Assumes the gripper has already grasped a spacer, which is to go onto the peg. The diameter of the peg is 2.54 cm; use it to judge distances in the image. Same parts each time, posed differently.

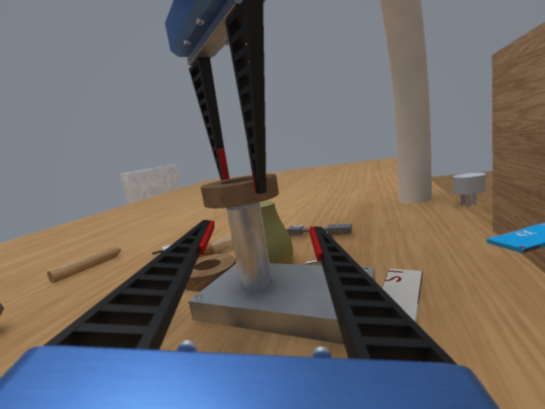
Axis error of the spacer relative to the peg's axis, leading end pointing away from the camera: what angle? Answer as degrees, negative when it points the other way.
0
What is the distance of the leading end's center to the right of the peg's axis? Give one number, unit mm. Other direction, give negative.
0.0
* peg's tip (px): (243, 205)
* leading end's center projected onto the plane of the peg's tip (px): (243, 205)
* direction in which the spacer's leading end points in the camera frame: [0.15, 0.97, 0.19]
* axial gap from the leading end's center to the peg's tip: 5.2 mm

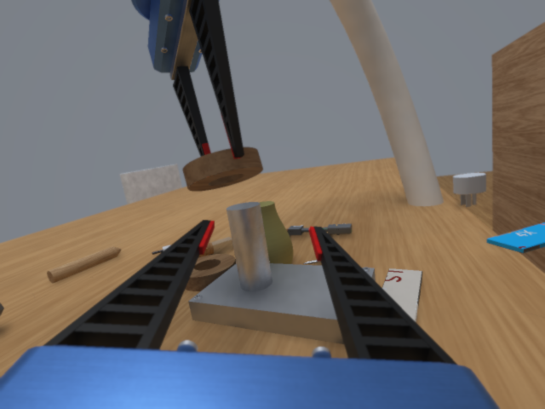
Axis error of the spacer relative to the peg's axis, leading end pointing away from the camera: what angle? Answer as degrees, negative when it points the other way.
-16
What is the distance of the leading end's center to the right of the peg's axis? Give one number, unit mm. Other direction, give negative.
-8.7
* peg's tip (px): (243, 205)
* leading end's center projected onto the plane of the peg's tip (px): (231, 208)
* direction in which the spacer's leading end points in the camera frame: [0.28, 0.96, -0.06]
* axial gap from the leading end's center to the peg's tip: 21.2 mm

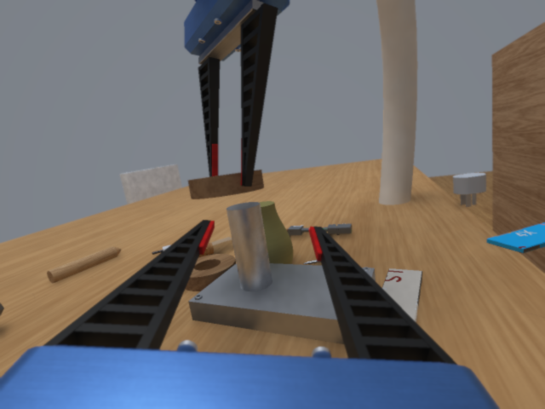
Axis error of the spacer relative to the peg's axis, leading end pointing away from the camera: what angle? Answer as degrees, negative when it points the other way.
-4
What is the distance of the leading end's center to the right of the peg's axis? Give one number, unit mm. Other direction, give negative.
-9.3
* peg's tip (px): (243, 205)
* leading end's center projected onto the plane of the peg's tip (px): (230, 205)
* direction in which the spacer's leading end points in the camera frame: [0.14, 0.98, 0.13]
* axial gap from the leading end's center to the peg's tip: 10.2 mm

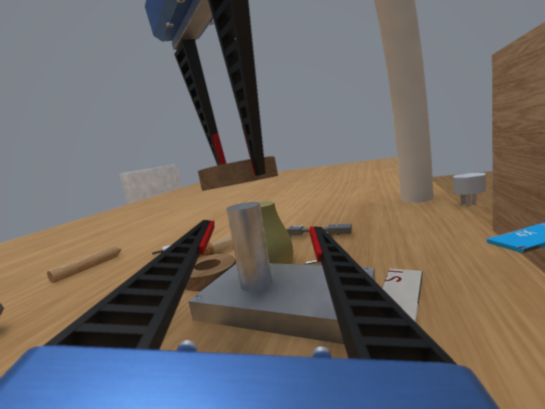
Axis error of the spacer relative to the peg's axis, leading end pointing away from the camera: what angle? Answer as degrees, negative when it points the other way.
-6
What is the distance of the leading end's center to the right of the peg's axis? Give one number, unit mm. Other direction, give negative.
1.0
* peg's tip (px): (243, 205)
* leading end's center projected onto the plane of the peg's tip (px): (244, 206)
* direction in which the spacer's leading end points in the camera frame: [0.19, 0.98, 0.10]
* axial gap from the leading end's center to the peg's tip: 17.2 mm

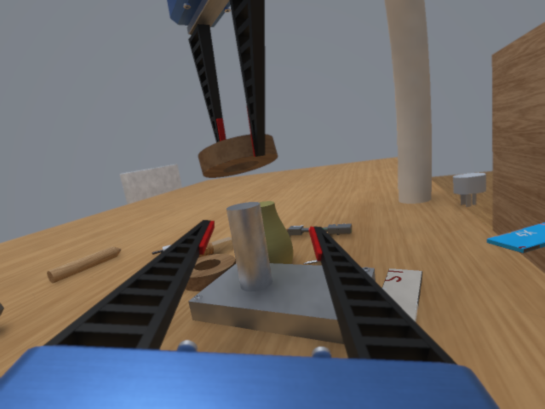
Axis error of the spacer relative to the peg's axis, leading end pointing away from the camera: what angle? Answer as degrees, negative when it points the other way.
-14
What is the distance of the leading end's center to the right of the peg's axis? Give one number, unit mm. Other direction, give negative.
3.4
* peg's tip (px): (243, 205)
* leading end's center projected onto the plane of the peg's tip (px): (247, 205)
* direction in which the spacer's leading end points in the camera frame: [0.26, 0.96, -0.05]
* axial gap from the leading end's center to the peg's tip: 28.8 mm
